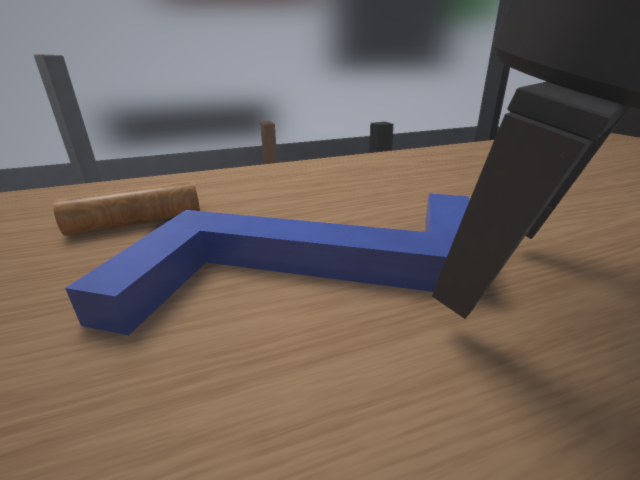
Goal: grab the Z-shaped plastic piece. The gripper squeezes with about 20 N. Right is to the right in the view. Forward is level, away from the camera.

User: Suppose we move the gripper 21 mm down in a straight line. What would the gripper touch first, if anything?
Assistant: The table
